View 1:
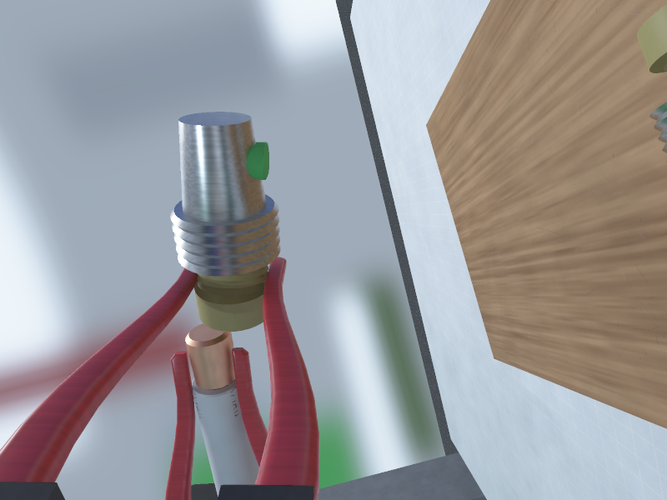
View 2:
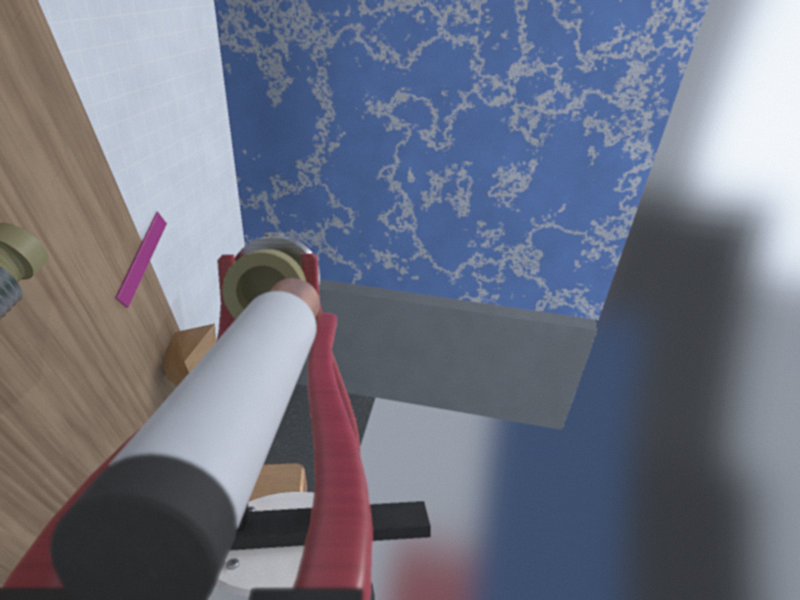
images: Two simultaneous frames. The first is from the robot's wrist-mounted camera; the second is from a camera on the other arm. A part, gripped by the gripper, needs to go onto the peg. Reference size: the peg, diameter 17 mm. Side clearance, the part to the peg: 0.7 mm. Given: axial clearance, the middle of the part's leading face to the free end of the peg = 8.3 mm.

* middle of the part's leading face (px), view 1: (236, 308)
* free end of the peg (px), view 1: (207, 331)
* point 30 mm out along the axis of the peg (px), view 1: (192, 258)
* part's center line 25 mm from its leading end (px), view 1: (230, 250)
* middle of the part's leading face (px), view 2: (263, 291)
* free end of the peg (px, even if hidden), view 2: (294, 301)
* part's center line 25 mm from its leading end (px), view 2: (273, 281)
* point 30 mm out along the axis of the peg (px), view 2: (309, 277)
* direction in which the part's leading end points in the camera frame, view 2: [0.09, 0.20, -0.98]
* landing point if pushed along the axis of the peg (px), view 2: (257, 299)
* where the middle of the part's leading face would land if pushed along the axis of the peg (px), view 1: (240, 327)
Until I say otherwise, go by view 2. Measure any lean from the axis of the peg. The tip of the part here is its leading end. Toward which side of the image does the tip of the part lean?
Right
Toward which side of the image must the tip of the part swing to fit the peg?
Left
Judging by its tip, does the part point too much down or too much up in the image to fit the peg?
up
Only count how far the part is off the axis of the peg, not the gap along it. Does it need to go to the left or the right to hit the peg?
right
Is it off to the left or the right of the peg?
left
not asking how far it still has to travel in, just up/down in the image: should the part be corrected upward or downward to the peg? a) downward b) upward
a
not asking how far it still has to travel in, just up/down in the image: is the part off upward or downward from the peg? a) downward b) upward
b
